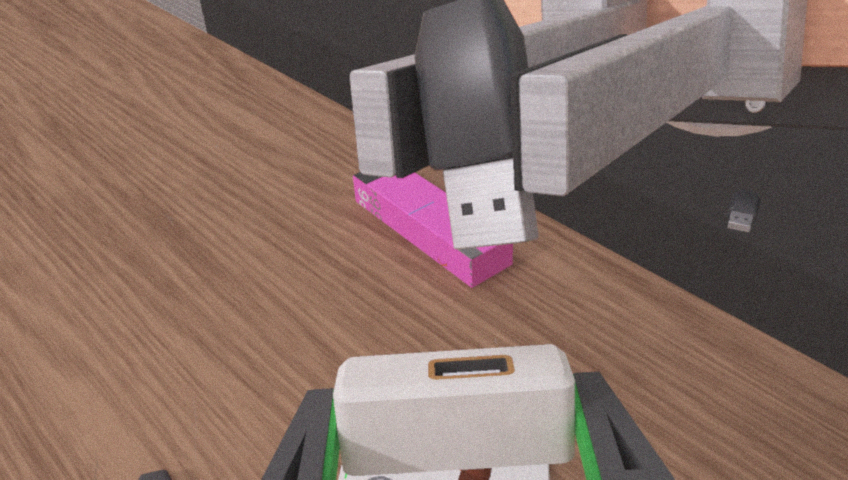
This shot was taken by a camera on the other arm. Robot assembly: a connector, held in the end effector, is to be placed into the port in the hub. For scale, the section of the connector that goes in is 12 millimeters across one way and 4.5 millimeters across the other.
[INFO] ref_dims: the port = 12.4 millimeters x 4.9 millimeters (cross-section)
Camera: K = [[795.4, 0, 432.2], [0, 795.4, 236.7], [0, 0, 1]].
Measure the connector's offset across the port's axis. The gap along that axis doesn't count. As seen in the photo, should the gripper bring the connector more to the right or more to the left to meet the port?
It should bring it more to the left.
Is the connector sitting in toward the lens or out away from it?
in
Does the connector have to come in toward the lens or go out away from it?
out
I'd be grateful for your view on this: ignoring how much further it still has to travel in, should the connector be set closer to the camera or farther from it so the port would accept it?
farther
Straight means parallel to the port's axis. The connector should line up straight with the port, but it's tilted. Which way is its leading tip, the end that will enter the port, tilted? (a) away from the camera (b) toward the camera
b
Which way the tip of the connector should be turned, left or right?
It should be turned to the left.
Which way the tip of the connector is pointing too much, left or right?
It points too much to the right.
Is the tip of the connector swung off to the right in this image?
Yes.
